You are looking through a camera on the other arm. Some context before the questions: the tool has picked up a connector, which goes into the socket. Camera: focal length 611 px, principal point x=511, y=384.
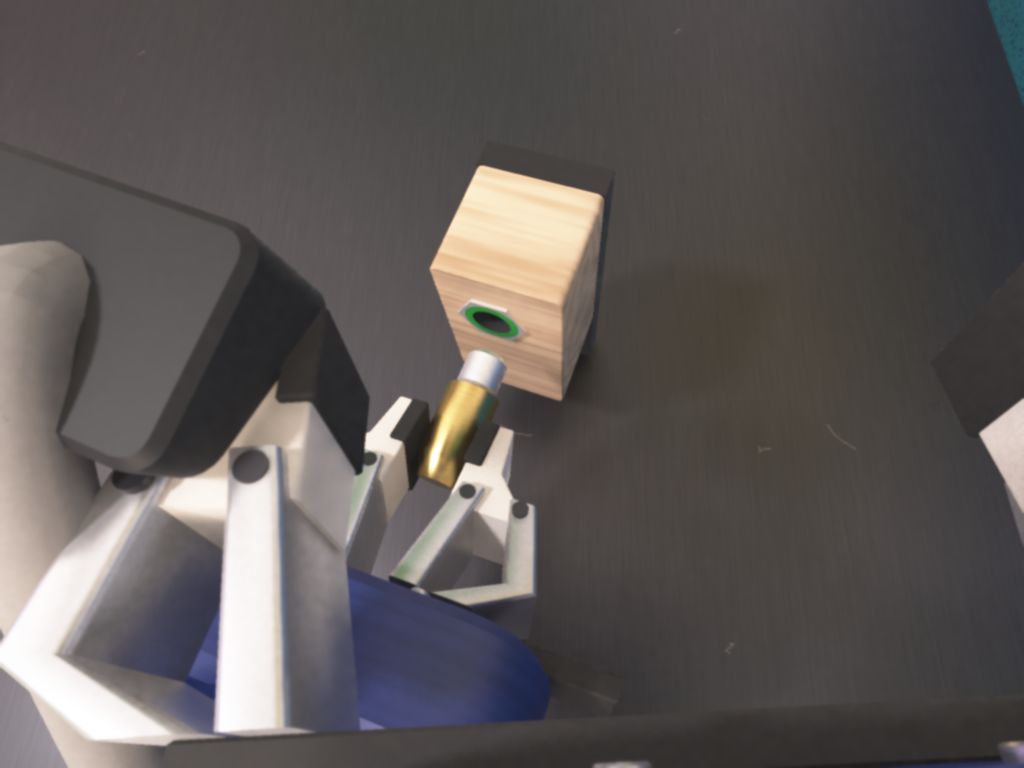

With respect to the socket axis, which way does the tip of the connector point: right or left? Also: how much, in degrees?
Right, 1°
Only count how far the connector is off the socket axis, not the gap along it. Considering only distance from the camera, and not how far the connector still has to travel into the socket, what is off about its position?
It is too close to the camera
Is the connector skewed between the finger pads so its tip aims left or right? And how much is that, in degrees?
Right, 3°
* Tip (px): x=490, y=356
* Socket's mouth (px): x=491, y=322
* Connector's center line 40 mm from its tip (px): x=441, y=467
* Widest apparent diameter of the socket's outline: 41 px
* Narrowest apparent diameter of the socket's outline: 16 px
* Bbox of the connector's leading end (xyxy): [477, 348, 503, 363]
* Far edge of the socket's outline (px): x=488, y=329
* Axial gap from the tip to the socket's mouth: 12.9 mm
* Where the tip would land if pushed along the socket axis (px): x=504, y=323
